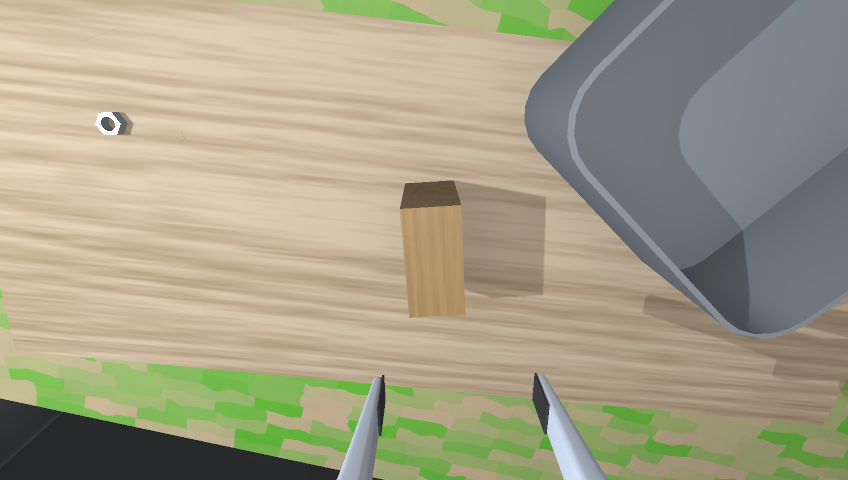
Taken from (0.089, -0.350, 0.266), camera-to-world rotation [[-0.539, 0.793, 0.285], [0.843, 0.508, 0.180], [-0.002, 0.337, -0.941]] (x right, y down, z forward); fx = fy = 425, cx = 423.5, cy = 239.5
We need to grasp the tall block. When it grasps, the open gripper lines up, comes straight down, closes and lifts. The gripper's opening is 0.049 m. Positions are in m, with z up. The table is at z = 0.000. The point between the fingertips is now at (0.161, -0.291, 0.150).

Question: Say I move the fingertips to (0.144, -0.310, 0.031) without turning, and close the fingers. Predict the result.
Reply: It's held firmly, and lifts cleanly.

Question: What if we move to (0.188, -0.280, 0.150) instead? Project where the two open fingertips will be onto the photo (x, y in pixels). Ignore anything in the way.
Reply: (372, 454) and (511, 452)

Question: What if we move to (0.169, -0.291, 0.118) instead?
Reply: (382, 349) and (502, 348)

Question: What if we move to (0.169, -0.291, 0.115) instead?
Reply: (382, 345) and (501, 344)
